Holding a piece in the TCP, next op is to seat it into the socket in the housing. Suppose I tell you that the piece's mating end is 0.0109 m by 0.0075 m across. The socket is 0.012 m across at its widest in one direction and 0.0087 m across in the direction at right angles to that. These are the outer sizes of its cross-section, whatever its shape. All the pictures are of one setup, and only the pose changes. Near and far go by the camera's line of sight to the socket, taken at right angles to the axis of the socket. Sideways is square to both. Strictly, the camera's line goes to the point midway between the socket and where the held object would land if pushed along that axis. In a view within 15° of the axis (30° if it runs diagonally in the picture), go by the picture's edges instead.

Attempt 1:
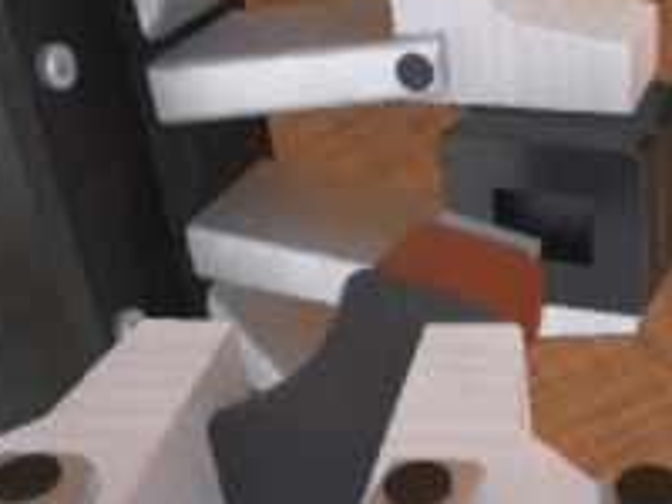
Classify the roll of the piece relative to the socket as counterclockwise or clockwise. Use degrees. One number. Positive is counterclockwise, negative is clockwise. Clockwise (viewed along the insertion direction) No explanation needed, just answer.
-12

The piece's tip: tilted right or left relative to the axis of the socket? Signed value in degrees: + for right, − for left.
-1

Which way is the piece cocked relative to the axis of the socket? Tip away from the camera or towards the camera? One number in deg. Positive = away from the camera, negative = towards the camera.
+1

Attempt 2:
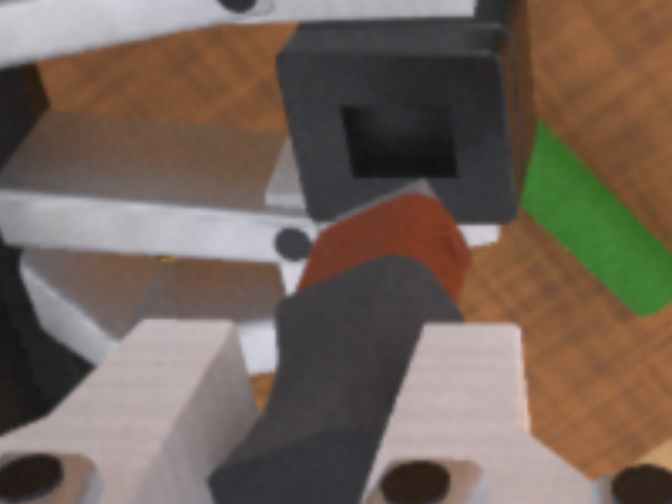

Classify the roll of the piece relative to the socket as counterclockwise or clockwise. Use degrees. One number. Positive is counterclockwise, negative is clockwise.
+24

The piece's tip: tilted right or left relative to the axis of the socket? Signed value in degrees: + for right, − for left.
-2

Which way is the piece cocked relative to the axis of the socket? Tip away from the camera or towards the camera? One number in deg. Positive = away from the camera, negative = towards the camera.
-1

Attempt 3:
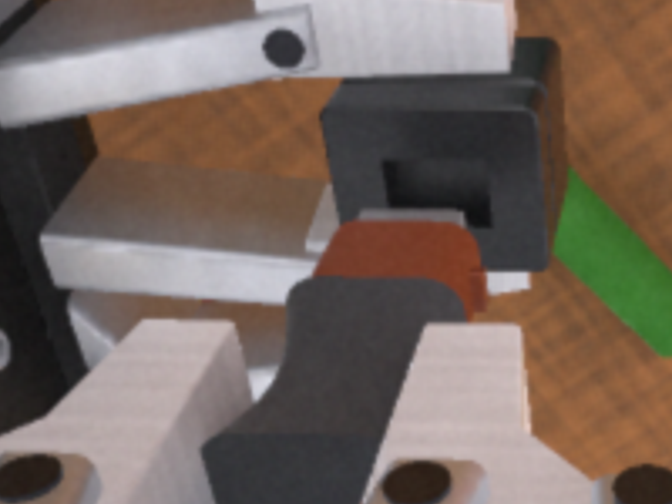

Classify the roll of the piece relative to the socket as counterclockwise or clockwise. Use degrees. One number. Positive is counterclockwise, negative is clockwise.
0

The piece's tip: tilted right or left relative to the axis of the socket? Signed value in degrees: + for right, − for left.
0

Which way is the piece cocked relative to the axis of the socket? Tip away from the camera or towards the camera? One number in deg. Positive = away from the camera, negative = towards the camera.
0

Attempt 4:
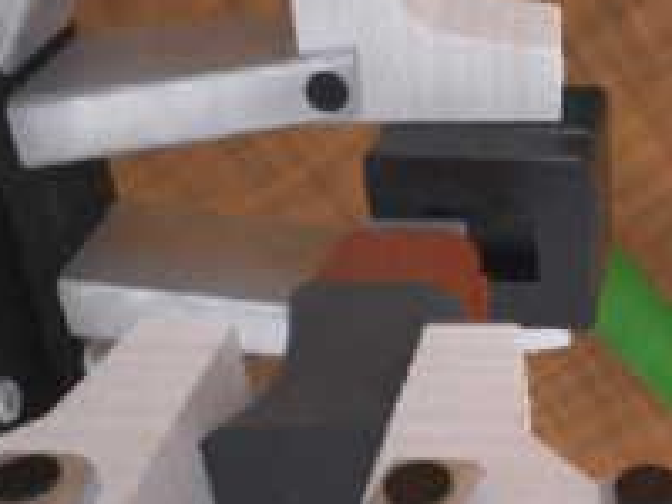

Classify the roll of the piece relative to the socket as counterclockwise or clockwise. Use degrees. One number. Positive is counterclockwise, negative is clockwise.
+1

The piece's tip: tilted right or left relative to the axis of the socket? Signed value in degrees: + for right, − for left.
0

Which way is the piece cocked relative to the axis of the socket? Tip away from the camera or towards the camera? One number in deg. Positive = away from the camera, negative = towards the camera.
0
